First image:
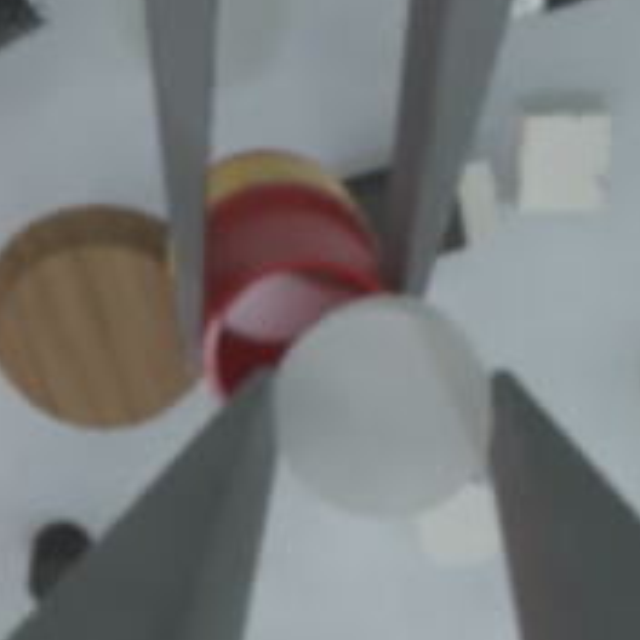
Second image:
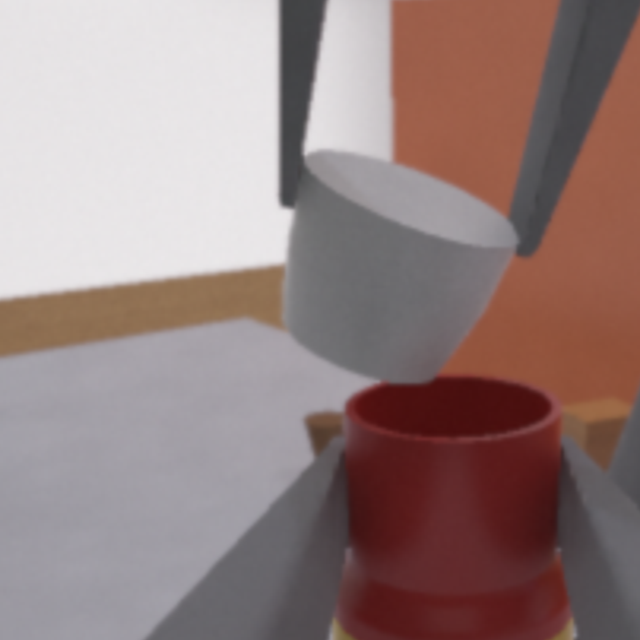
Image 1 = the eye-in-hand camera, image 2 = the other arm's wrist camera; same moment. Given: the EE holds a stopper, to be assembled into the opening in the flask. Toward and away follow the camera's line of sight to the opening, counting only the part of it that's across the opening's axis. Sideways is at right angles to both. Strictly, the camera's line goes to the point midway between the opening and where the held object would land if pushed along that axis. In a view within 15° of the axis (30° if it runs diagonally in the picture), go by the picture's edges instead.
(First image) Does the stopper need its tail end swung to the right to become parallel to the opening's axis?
yes

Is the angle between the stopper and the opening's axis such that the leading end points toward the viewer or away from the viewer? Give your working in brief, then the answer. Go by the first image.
Leading end at x=400, y=370
20 mm back along its center line: x=383, y=409
If it were straight, that would be at x=430, y=427
The difference has a component of 31.0 px toward the viewer
At about 5.81 px/mm, that's 31.0 / 5.81 = 5.3 mm
Its tail end leans asin(5.3 / 20) = 15° that way, so its leading end points away from the viewer
Answer: away

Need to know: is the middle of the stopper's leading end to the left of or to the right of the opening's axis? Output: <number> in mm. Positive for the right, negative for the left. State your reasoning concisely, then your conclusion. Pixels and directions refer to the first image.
Leading end at x=400, y=370, opening at x=306, y=354
Gap along the axis ≈ 10.7 mm
Pushed straight in, it lands at x=386, y=344
Its miss has a component of 77.1 px to the right
Scale that way ≈ 5.87 px/mm
Offset = 77.1 / 5.87 = 13.1 mm
Answer: 13.1
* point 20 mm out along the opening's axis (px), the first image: x=326, y=408
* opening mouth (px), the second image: x=453, y=404
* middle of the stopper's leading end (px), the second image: x=362, y=341
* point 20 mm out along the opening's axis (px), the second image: x=453, y=277
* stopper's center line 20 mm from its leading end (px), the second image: x=406, y=218
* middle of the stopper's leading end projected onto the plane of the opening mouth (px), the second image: x=364, y=408
